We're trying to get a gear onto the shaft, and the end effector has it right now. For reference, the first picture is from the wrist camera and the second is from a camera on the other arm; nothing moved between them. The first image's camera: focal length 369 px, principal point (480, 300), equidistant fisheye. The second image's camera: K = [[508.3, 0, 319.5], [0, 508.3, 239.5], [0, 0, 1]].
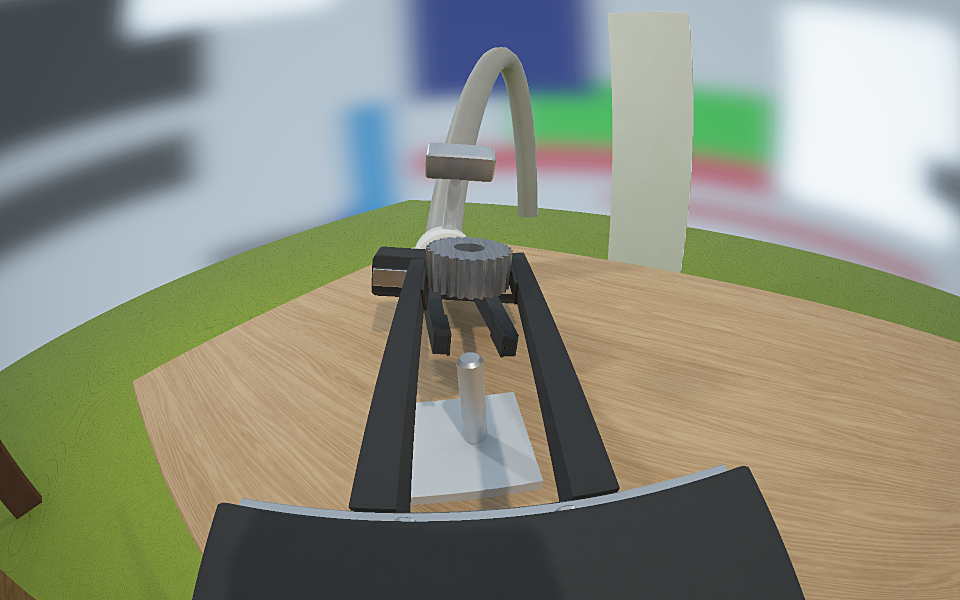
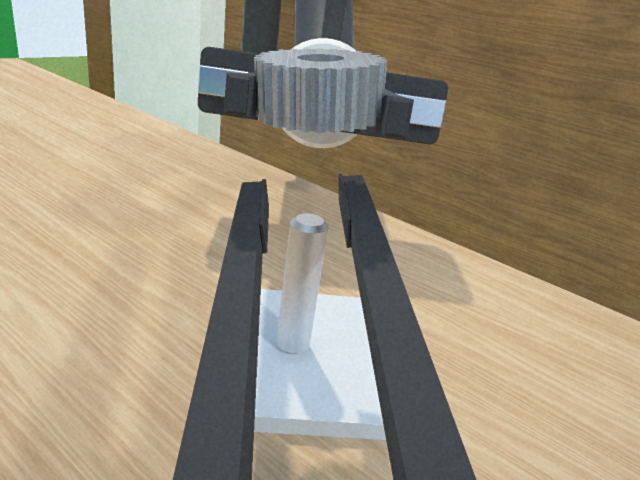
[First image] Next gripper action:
Tilt the gear's back end 6.4° to the left, pivoting on its lower end. Move the gear 2 mm to the left and 5 mm nearer to the camera. Then guide it straight on.
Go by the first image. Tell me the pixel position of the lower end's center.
(467, 282)
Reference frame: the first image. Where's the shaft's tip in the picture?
(469, 357)
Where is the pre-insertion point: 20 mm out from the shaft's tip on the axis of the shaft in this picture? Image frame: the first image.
(467, 322)
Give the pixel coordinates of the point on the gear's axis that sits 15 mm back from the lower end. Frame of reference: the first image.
(469, 251)
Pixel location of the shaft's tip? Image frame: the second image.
(310, 219)
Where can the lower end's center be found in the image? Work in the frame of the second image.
(319, 115)
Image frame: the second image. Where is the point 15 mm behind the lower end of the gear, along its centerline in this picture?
(320, 65)
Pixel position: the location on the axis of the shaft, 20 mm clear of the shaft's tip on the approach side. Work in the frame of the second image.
(317, 166)
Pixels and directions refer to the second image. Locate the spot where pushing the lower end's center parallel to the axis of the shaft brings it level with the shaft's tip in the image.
(304, 225)
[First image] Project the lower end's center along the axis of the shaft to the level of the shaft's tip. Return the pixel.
(472, 352)
